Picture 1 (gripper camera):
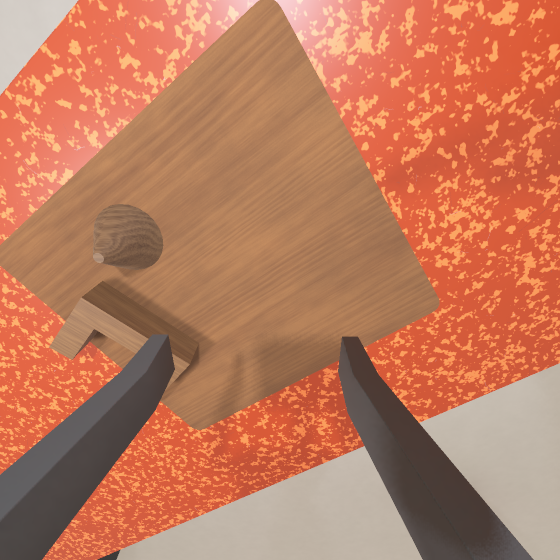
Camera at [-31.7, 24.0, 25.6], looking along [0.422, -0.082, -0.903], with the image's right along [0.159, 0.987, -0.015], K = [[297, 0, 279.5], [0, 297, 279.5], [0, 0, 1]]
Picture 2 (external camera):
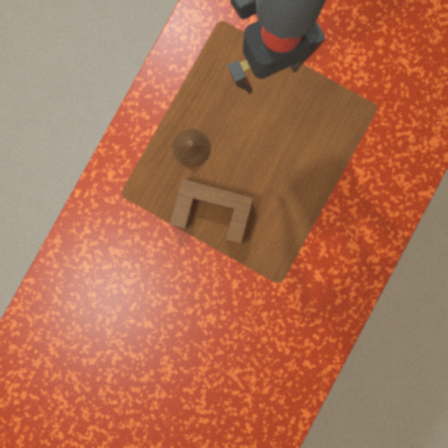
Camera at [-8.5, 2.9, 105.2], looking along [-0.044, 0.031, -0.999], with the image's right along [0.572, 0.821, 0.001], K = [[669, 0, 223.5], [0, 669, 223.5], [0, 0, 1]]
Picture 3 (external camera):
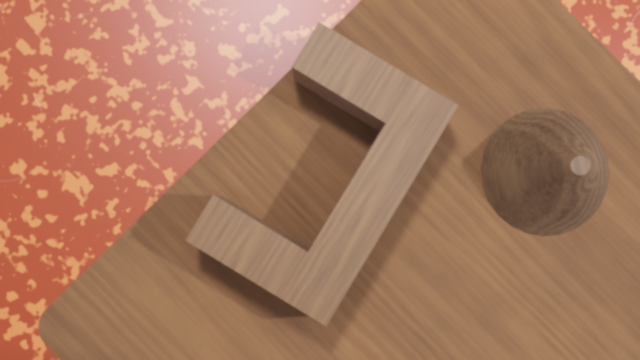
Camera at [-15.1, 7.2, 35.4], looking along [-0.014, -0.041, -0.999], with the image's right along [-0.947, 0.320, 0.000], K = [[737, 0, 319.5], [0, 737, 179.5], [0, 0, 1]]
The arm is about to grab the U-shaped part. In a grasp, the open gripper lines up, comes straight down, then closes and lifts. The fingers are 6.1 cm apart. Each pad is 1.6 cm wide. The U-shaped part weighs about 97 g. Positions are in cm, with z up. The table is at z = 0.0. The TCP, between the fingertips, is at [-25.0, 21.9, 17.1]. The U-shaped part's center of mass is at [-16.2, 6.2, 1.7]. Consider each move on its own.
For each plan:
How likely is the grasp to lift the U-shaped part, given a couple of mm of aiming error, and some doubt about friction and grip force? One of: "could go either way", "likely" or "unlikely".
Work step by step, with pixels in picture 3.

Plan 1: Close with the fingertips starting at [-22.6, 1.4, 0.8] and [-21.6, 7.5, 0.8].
Open fingertips: [430, 45] and [453, 172]
Their height above the table: 0.8 cm
Way in: clear.
The fingers overlap it by 2.6 cm from their tips.
They meet a corner or a slope.
That's too steep for friction to hold.
Answer: unlikely

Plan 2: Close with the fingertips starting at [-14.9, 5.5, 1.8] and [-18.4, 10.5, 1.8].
Open fingertips: [303, 177] and [412, 256]
Their height above the table: 1.8 cm
Way in: clear.
The fingers overlap it by 1.5 cm from their tips.
Width at the pads: 2.3 cm
Once gripped, the pads press on it head-on.
Weight: about 97 g
Center of mass: [336, 183], 1.9 cm horizontally from the middle of where it's gripped
The pads can hold that.
Answer: likely

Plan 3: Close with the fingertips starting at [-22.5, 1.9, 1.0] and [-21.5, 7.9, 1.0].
Open fingertips: [433, 53] and [455, 181]
Their height above the table: 1.0 cm
Way in: clear.
The fingers overlap it by 2.4 cm from their tips.
They meet a corner or a slope.
That's too steep for friction to hold.
Answer: unlikely
